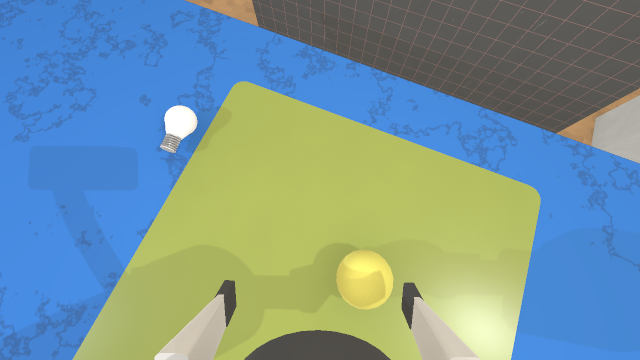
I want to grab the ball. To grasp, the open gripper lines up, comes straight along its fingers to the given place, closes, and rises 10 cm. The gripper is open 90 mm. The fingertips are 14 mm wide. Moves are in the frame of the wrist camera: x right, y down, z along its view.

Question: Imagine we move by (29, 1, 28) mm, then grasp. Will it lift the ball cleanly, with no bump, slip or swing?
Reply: Yes
